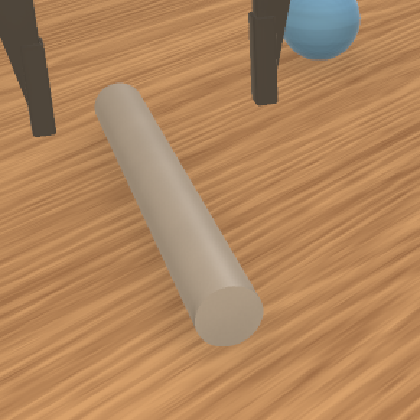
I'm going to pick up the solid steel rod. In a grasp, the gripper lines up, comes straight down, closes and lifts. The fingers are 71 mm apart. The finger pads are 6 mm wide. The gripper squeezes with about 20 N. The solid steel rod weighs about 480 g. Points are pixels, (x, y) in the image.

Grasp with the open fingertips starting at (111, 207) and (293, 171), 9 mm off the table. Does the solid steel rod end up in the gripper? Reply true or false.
true
